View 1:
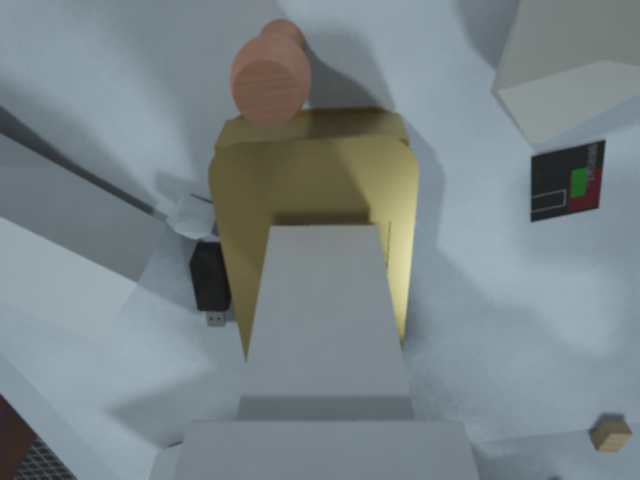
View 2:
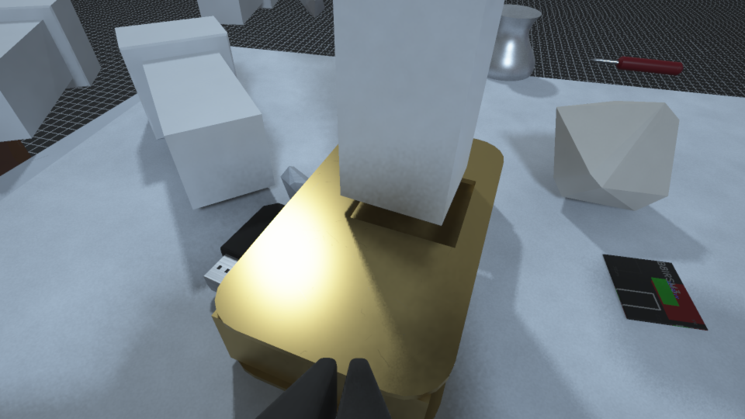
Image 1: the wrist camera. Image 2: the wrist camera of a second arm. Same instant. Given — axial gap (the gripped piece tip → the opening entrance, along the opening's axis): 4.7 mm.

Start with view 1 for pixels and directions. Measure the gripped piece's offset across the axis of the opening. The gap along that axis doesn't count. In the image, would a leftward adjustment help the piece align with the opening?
No
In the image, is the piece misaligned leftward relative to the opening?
Yes
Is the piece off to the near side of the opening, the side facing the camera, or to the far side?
near
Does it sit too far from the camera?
No.
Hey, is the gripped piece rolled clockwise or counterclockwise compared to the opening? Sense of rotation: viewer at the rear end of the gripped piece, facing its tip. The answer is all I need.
Clockwise
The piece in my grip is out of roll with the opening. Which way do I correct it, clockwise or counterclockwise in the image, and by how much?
Counterclockwise, by 2°.
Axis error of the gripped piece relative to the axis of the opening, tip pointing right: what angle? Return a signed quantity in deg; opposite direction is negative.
0
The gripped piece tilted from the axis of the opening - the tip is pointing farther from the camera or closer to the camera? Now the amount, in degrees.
1° farther
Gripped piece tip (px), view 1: [324, 268]
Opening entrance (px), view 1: [337, 265]
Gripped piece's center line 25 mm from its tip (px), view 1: [324, 317]
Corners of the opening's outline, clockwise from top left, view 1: [282, 224], [390, 221], [385, 301], [290, 304]
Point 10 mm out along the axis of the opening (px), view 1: [338, 283]
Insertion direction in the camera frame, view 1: [0.00, -0.58, 0.82]
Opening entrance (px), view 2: [415, 197]
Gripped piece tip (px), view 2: [407, 180]
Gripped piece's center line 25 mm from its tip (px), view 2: [413, 118]
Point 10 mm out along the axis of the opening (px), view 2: [418, 176]
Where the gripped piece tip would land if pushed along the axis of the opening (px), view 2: [405, 190]
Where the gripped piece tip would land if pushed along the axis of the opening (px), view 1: [324, 260]
